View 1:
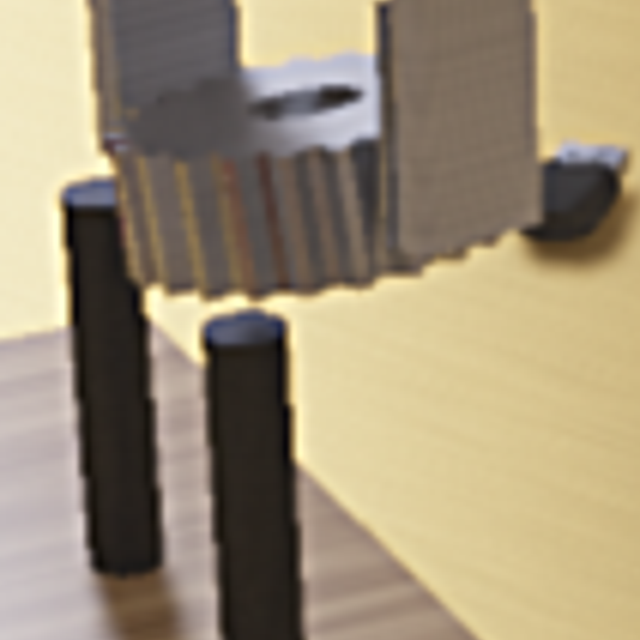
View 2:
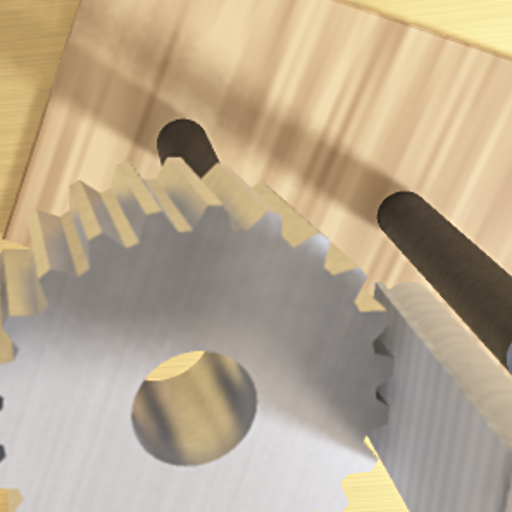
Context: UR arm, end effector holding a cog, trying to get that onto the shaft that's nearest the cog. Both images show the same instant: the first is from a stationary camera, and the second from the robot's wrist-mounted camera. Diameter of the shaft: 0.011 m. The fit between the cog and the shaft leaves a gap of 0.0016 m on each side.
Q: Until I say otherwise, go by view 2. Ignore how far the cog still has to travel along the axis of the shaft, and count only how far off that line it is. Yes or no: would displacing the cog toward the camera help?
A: Yes
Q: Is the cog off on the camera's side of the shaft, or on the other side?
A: the other side
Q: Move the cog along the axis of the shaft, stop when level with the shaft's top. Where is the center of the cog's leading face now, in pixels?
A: [152, 286]
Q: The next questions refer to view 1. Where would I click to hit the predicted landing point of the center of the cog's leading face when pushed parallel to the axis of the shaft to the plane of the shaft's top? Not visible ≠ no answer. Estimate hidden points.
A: [332, 335]
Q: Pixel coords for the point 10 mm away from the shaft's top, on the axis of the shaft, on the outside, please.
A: [240, 250]
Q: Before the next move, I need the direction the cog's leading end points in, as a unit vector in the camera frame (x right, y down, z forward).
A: [0.14, 0.93, 0.33]
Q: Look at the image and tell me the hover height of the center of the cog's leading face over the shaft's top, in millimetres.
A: 13
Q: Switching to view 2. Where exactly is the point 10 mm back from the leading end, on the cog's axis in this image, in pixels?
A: [178, 374]
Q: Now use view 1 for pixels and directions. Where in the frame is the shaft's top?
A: [244, 326]
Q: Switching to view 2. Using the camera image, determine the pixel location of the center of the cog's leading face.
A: [159, 331]
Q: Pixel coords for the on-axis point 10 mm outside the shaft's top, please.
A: [233, 285]
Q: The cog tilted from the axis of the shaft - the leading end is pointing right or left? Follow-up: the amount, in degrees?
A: 9° left
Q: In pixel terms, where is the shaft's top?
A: [221, 253]
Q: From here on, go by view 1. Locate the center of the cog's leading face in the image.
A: [328, 238]
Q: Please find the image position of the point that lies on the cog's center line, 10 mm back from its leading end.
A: [314, 158]
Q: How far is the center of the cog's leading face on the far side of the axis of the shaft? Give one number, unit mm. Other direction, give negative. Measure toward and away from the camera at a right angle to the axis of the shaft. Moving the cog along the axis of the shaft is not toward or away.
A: -4
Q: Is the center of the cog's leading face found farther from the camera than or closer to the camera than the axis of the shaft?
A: Closer
